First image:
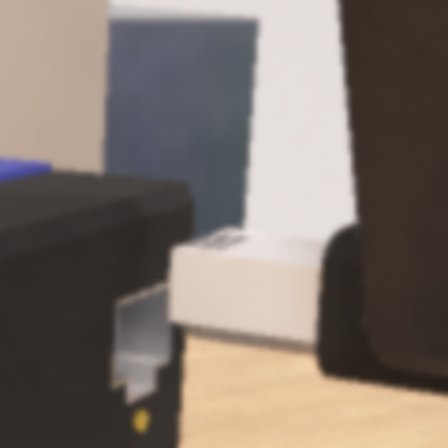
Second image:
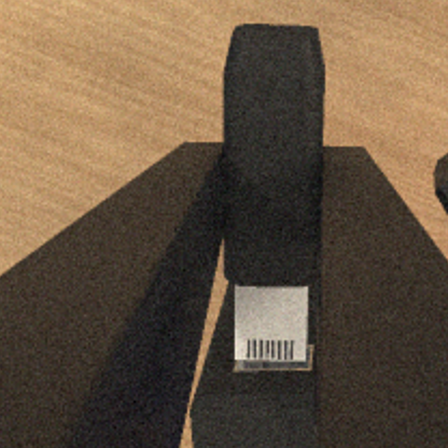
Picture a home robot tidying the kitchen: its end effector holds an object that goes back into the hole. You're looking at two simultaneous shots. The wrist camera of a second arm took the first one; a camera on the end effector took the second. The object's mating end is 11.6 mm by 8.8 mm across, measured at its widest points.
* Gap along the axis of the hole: 5 mm
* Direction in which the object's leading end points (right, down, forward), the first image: [-0.86, -0.20, 0.46]
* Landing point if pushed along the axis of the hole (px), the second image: [272, 378]
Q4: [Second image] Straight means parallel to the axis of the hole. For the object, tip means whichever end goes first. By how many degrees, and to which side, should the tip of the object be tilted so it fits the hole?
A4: 3° to the right
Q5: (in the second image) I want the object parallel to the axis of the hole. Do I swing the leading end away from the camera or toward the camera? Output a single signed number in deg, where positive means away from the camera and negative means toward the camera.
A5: 0
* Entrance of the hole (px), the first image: [143, 333]
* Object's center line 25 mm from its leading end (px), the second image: [273, 211]
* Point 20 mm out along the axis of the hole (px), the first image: [342, 360]
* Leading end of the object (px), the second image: [271, 350]
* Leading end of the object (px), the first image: [197, 273]
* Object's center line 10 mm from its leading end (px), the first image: [295, 287]
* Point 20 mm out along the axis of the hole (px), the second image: [268, 253]
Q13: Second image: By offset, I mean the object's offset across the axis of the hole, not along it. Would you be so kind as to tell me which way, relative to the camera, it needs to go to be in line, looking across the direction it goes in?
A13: Away from the camera
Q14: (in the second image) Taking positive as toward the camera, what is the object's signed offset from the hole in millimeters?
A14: +6 mm
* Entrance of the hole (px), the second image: [274, 357]
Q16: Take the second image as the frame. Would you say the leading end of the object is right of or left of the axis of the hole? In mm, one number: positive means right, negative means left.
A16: 0
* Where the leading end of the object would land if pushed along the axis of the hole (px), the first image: [145, 267]
